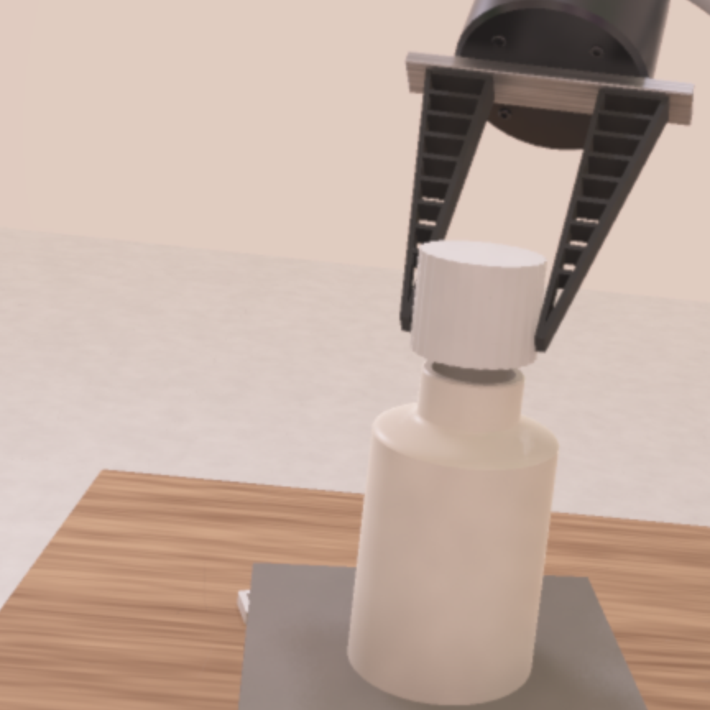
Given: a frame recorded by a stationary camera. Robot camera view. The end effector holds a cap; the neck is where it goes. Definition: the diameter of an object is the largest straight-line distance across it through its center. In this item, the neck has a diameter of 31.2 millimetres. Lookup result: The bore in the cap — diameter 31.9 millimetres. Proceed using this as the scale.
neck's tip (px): (473, 370)
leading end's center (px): (473, 351)
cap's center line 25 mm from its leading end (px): (481, 268)
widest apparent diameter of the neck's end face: 100 px
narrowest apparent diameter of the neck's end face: 29 px
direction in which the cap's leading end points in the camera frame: [-0.11, 0.99, 0.09]
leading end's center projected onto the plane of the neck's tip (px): (470, 372)
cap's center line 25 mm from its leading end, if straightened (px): (483, 269)
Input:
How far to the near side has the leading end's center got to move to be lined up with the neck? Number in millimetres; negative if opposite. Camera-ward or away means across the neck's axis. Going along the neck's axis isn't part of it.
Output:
-2.5
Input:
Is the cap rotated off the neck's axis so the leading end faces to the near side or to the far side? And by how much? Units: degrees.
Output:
near side, 1 degree
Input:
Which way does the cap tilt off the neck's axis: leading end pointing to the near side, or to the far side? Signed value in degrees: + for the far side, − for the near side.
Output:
-1
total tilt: 1 degree
